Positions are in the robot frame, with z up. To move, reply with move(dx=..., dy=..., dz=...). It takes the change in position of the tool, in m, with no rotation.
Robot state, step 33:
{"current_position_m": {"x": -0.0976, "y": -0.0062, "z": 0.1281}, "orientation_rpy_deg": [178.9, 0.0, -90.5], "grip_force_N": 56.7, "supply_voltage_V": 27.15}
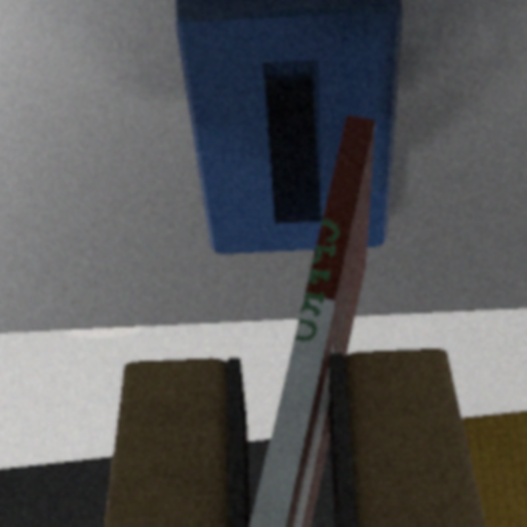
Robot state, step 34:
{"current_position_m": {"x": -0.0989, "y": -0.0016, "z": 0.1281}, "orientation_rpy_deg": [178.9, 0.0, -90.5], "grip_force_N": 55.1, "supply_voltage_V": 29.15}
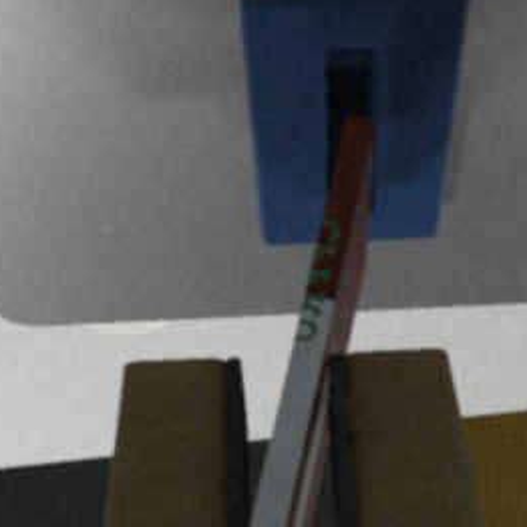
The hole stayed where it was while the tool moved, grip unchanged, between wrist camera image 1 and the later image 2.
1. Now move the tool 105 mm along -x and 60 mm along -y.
move(dx=-0.1050, dy=-0.0600, dz=0.0000)

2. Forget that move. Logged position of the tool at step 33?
{"x": -0.0976, "y": -0.0062, "z": 0.1281}
